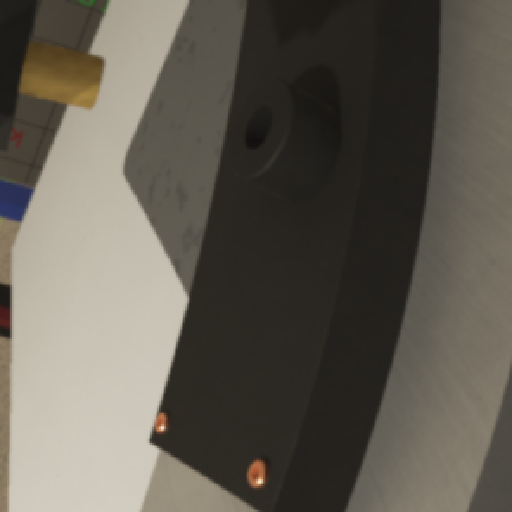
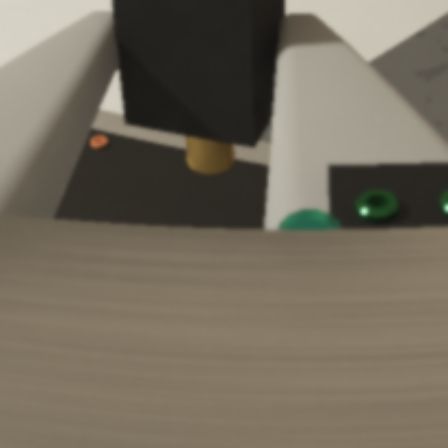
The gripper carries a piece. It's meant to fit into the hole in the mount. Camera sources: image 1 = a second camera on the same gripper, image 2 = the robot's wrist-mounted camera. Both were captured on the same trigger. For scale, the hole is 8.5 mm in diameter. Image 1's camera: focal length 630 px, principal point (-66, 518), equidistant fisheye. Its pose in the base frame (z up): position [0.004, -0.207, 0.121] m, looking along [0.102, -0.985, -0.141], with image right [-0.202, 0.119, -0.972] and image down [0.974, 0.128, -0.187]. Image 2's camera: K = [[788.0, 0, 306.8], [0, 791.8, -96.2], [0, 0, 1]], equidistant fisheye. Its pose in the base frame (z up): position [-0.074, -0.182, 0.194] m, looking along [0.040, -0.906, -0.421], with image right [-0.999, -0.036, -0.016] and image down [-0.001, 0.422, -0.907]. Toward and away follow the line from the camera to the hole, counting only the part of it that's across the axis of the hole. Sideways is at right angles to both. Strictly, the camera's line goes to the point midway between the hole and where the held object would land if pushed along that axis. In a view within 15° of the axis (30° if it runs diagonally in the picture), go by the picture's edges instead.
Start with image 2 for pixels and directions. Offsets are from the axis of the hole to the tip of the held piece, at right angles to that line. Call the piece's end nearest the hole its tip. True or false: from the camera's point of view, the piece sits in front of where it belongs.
True

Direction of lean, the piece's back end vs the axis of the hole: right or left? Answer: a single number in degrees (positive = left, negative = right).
-2.0

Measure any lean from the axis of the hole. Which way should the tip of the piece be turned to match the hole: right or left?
Right

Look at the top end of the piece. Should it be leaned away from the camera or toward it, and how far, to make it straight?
Toward the camera, 8.5 degrees

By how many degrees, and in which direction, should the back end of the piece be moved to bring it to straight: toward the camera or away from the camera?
8.5°, toward the camera

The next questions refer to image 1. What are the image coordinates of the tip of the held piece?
(98, 83)

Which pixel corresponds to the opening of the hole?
(258, 127)

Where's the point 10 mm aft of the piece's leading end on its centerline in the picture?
(27, 67)

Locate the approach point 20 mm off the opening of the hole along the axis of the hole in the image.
(151, 80)

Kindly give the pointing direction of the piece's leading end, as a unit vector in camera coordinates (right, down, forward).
[0.98, 0.21, -0.01]

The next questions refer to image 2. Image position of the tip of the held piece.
(211, 160)

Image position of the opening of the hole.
(275, 248)

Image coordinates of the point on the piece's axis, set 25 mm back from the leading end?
(203, 30)

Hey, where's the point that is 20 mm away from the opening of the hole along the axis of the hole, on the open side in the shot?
(270, 179)

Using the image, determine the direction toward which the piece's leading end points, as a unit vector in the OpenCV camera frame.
[0.00, 0.96, 0.28]

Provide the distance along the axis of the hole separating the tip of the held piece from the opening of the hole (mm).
30.2 mm

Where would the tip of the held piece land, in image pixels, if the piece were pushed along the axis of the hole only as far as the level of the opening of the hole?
(225, 269)

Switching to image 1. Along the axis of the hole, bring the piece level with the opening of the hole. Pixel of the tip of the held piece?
(277, 160)

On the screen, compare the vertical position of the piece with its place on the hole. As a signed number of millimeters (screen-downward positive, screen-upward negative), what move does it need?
-3.5 mm

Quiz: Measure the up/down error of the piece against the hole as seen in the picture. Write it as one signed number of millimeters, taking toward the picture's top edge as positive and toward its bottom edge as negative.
-3.5 mm
